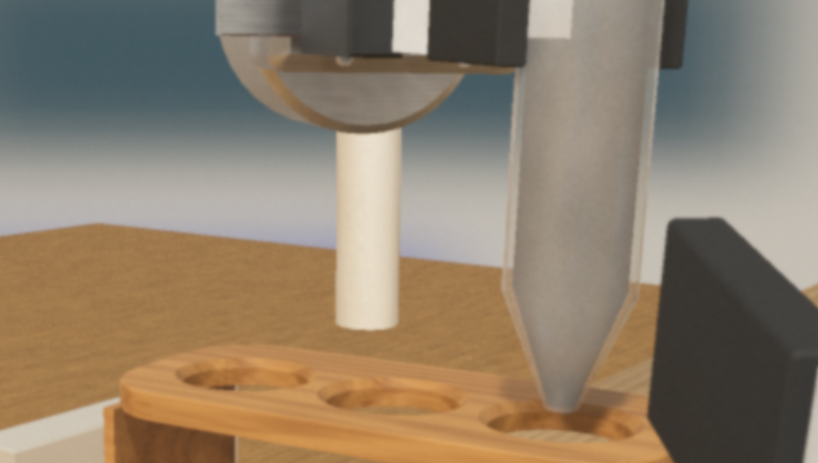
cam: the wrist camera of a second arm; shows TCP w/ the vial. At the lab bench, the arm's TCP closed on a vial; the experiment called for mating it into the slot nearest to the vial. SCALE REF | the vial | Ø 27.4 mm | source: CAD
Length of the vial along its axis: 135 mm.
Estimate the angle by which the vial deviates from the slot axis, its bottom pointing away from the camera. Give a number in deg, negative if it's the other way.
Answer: 1

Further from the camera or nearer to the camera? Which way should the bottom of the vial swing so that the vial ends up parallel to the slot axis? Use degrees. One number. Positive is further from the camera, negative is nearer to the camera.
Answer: -1

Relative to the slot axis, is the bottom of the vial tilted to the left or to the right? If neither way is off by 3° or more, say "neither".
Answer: neither

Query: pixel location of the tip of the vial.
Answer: (560, 408)

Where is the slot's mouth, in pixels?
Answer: (560, 420)

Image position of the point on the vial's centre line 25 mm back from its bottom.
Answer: (569, 290)

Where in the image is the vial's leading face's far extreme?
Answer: (561, 403)

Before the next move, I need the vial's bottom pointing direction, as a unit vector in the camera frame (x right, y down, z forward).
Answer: [-0.02, 0.97, 0.25]

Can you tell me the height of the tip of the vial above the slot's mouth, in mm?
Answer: 2.6 mm

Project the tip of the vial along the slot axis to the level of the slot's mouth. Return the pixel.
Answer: (560, 420)

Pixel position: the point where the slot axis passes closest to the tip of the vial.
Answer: (560, 408)
